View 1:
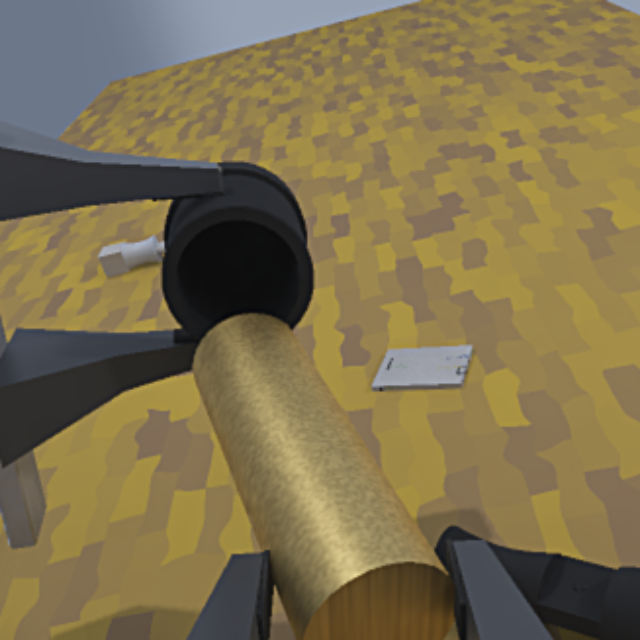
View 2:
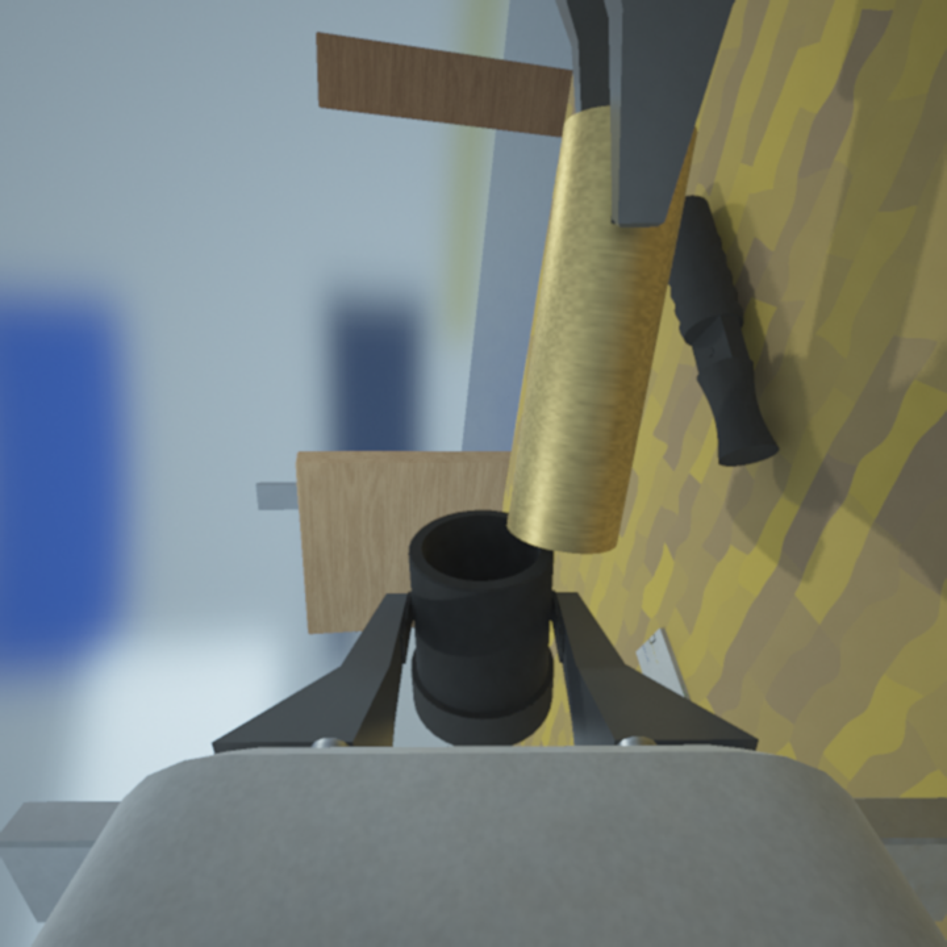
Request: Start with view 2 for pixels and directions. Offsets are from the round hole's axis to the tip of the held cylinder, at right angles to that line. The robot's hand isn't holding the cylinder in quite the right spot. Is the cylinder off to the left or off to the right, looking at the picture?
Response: It's off to the right.
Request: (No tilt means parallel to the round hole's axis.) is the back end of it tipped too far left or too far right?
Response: right
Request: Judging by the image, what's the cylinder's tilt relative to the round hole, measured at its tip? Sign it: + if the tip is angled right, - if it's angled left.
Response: -7°
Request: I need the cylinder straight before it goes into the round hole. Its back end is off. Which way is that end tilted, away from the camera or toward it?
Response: Away from the camera.
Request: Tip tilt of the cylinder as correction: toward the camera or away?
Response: As correction, the tip should be tilted 12° away from the camera.
